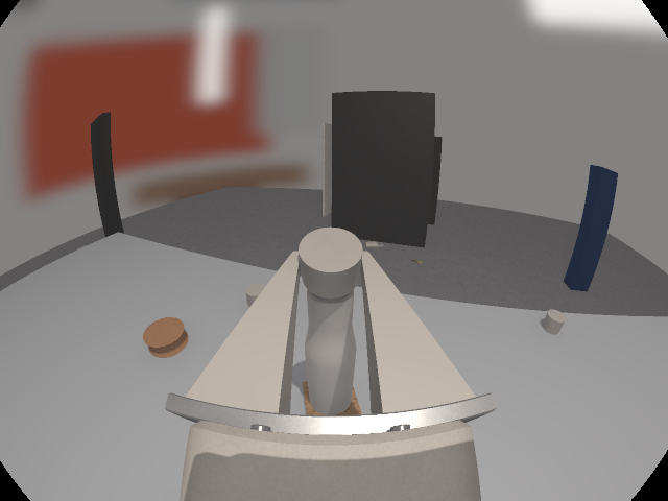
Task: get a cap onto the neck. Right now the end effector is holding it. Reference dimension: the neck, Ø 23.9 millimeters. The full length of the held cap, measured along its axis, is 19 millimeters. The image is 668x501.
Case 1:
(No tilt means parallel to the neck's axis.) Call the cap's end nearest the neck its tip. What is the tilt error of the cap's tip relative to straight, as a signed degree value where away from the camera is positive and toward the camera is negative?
+22°
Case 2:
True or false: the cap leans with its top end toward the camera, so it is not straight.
True
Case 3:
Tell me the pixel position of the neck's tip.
(330, 290)
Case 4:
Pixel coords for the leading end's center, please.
(330, 275)
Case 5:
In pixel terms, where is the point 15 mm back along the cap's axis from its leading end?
(330, 253)
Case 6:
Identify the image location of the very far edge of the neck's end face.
(330, 279)
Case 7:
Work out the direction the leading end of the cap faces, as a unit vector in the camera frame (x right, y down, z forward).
[-0.01, 0.72, 0.69]
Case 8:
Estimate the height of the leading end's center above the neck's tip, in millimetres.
8.7 mm
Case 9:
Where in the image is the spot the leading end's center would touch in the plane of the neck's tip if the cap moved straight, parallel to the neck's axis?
(330, 290)
